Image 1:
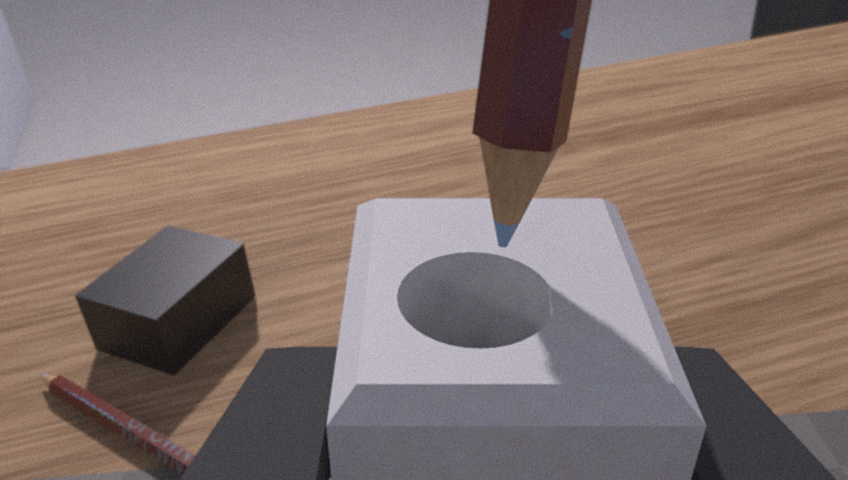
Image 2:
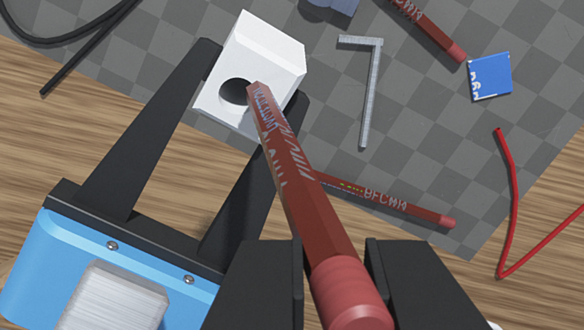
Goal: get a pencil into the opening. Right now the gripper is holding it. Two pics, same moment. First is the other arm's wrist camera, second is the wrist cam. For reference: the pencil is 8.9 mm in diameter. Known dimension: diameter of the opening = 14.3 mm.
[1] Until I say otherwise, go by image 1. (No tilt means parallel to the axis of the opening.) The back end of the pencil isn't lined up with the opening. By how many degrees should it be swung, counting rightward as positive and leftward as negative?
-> -5°
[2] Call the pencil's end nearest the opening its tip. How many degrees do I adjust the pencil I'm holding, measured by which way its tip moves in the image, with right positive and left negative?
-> 5°
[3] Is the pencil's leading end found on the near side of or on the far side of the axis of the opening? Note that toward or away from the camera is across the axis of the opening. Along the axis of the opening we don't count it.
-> far side
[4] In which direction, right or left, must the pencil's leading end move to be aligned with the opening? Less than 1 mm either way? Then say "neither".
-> left
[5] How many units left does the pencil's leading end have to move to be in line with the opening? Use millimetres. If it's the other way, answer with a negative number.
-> 2.3
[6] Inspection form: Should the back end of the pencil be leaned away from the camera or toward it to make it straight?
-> The back end should be leaned 9° toward the camera.
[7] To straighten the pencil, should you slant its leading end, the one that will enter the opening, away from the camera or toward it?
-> away
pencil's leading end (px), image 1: (502, 245)
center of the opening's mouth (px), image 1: (475, 296)
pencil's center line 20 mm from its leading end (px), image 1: (534, 39)
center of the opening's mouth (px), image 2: (237, 96)
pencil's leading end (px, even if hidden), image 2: (254, 85)
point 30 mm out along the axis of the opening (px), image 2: (229, 128)
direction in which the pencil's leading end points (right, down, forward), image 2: [-0.17, -0.37, 0.91]
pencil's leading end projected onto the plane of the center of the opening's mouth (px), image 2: (254, 84)
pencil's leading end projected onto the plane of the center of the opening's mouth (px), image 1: (502, 253)
